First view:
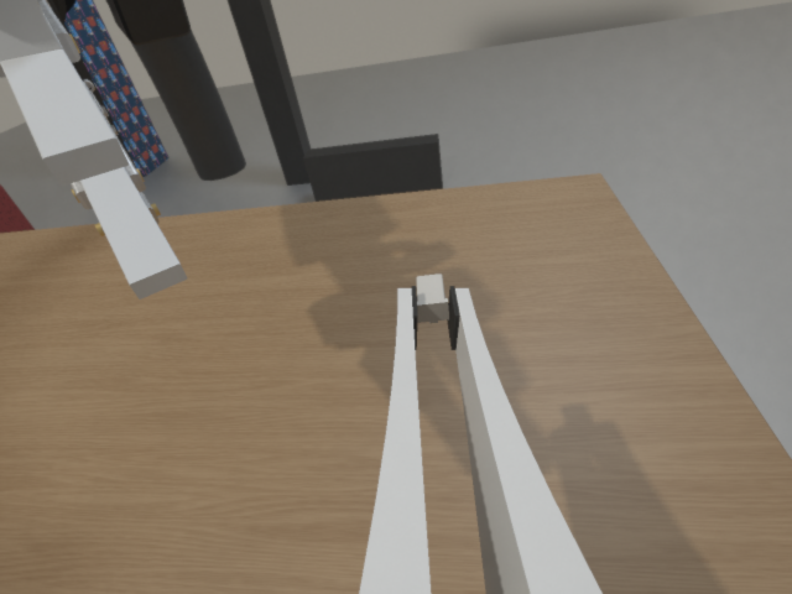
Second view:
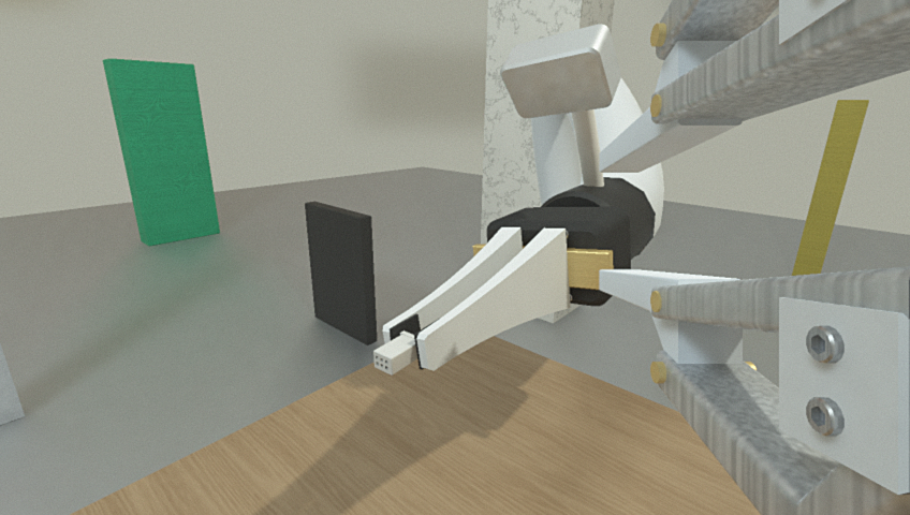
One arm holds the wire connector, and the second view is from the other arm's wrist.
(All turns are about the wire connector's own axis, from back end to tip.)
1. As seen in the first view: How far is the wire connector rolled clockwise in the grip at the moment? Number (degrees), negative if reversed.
-8.5
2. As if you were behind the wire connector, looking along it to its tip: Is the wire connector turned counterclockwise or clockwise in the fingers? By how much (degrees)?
8.5° counterclockwise
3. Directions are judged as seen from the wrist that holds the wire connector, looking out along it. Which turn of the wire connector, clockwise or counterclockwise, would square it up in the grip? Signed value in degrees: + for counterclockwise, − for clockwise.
-8.5
